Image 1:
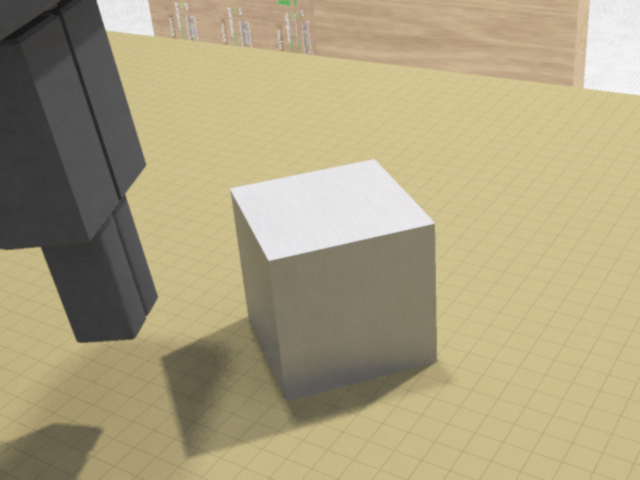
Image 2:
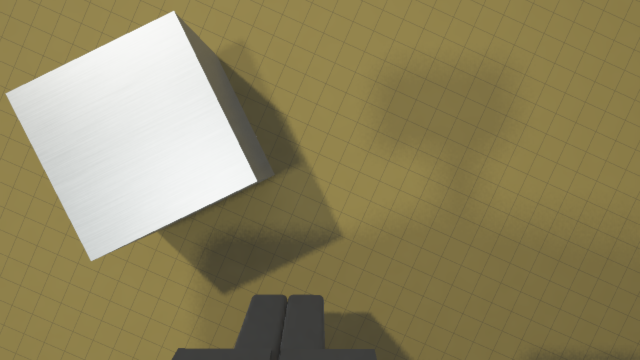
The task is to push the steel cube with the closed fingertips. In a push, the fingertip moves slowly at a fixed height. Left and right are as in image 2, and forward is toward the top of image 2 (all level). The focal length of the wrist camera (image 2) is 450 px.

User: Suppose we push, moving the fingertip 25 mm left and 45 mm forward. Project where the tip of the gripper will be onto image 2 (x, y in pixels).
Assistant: (207, 178)

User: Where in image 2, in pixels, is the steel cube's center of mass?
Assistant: (163, 141)

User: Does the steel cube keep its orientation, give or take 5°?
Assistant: No

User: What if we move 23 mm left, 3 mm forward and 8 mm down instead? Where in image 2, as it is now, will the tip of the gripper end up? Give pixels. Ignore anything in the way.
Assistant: (219, 303)

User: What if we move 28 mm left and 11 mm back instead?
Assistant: (198, 355)

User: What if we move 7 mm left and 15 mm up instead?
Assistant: (261, 340)

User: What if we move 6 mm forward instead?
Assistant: (287, 302)
